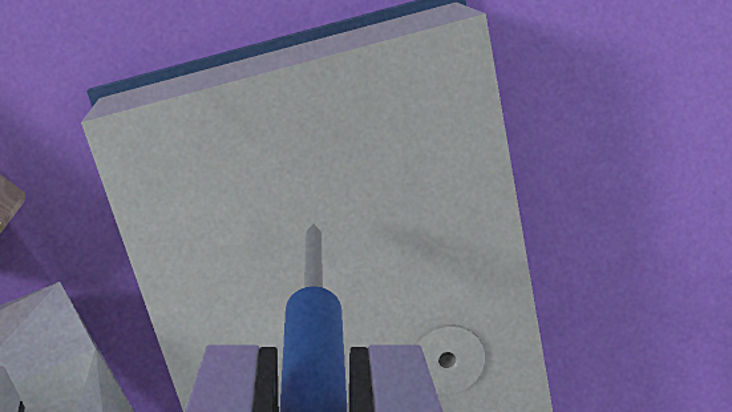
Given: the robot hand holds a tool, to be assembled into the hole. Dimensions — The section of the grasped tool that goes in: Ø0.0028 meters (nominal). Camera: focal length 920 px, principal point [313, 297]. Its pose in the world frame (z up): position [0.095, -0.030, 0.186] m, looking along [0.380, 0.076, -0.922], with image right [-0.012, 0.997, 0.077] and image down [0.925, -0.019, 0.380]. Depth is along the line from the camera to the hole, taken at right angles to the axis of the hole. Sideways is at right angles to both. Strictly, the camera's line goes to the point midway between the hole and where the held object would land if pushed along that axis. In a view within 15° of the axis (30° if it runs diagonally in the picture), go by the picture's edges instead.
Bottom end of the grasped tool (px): [313, 224]
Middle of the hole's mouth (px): [447, 361]
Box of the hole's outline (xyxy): [439, 353, 456, 369]
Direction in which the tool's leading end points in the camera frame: [0.00, -0.47, 0.88]
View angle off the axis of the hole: 29°
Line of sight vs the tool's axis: 24°
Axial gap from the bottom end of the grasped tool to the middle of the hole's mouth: 7.3 mm
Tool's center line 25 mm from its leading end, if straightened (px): [326, 276]
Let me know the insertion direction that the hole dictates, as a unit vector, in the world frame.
[0.00, 0.00, -1.00]
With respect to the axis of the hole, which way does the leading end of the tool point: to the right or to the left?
Right
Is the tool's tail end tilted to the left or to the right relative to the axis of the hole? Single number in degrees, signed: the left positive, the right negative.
+6
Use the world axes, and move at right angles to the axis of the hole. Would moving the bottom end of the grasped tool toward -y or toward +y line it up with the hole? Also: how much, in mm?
27.2 mm +y
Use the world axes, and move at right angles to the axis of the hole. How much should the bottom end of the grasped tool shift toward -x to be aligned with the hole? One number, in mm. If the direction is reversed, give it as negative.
-30.6
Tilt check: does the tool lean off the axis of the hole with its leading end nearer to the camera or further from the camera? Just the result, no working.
Nearer
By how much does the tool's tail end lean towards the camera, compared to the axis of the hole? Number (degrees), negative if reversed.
-4
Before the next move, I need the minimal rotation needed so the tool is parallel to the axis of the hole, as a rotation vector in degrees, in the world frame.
[-4, -6, 0]
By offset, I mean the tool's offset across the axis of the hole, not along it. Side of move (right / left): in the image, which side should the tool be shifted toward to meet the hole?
Right
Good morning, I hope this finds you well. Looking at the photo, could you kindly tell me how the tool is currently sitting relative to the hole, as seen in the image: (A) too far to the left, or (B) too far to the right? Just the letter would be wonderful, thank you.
A
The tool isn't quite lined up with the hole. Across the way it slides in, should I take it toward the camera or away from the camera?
away
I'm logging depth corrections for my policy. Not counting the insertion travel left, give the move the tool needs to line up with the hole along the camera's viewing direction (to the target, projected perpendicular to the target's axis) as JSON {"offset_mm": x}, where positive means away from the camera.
{"offset_mm": 38.6}
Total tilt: 7°
